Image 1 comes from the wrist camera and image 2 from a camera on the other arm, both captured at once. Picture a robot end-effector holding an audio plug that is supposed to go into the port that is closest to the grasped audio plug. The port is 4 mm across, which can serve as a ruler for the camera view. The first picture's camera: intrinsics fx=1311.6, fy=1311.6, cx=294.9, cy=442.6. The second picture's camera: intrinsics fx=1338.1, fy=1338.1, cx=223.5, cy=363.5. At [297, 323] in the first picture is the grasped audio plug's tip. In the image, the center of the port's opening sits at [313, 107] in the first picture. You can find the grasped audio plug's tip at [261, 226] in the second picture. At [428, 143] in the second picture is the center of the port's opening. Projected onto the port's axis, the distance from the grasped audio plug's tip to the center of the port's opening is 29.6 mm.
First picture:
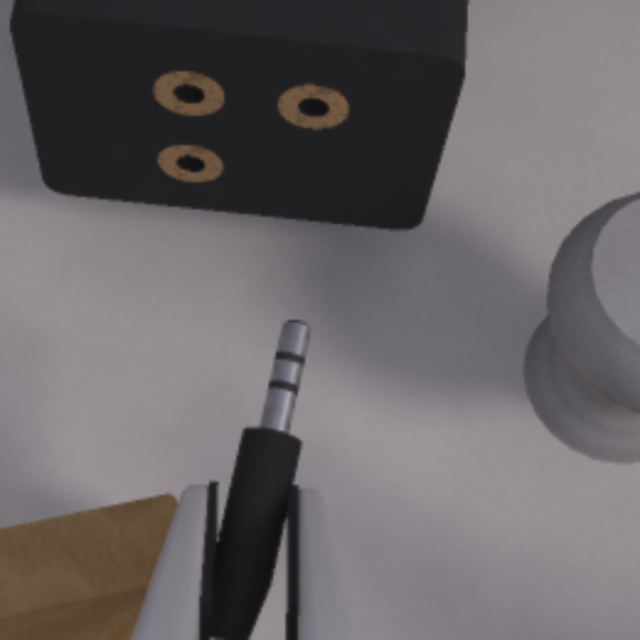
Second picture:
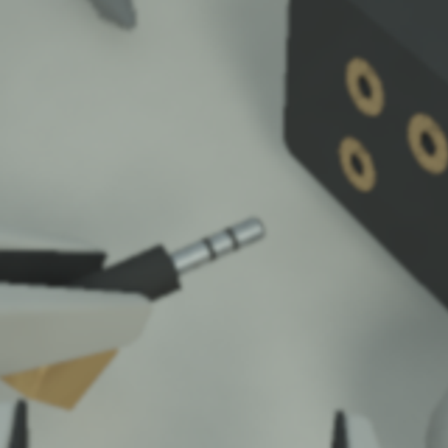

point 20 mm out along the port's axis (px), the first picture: [300, 247]
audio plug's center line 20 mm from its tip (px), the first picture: [261, 486]
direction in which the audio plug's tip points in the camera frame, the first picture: [0.21, -0.95, 0.24]
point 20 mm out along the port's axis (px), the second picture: [316, 194]
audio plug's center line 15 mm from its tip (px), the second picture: [163, 269]
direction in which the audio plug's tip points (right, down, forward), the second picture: [0.89, -0.41, 0.18]
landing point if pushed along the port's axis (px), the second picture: [429, 150]
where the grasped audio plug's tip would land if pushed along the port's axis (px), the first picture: [317, 111]
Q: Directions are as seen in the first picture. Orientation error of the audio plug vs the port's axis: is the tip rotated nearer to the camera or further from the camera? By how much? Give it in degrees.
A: nearer, 7.3 degrees
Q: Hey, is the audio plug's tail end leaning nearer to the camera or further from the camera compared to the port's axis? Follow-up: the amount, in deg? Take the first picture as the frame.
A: further, 7.3 degrees
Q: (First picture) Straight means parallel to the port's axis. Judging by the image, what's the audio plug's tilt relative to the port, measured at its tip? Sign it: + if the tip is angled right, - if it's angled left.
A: 6.9°
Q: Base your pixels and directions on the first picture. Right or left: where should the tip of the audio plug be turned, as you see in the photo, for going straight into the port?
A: left
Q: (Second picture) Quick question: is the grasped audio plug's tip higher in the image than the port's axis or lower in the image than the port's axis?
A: lower
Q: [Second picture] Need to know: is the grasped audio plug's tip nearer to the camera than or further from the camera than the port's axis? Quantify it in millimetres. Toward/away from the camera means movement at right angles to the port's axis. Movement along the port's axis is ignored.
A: 0 mm
